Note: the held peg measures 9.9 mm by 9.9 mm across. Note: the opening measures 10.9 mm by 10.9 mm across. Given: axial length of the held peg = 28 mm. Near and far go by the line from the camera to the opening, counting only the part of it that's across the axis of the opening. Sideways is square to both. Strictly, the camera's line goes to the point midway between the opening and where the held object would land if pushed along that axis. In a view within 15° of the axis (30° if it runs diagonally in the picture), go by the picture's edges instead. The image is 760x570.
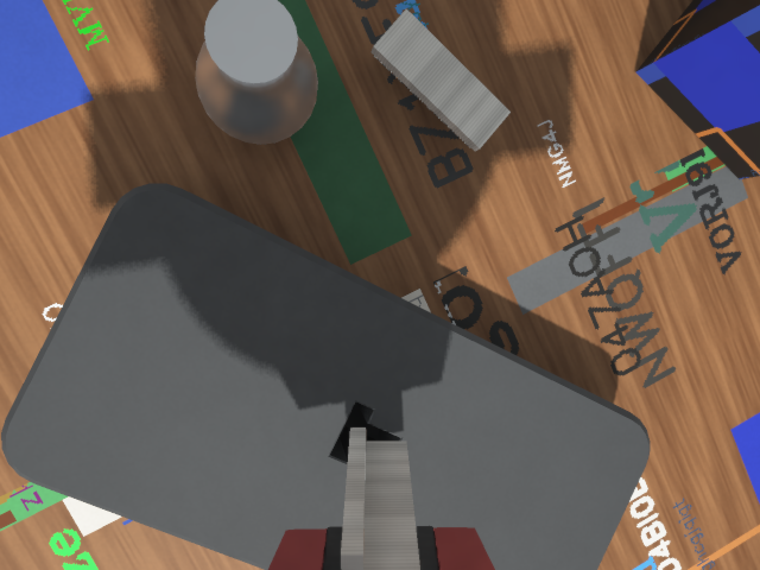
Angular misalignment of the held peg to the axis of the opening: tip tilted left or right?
right

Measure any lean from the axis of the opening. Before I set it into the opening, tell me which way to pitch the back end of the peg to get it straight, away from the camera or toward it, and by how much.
Toward the camera by 8.9°

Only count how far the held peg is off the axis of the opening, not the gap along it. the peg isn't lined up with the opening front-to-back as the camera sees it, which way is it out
back, away from the camera

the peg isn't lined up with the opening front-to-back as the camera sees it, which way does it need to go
forward, toward the camera

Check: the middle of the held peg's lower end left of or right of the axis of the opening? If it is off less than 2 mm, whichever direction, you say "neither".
neither

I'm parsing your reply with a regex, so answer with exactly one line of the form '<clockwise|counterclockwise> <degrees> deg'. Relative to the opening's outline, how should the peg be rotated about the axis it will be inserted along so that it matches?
clockwise 28.5 deg

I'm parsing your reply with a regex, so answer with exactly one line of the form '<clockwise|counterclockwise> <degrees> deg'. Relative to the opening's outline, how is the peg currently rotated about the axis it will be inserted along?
counterclockwise 28.5 deg

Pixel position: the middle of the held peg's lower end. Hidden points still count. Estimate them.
x=378, y=451

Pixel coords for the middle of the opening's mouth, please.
x=369, y=440

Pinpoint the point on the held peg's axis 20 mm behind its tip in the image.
x=380, y=536

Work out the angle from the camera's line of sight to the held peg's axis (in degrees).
34.6°

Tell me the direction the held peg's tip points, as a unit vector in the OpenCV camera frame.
[0.00, -0.30, 0.95]

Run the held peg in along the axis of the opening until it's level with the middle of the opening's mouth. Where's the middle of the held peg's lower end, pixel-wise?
x=374, y=442
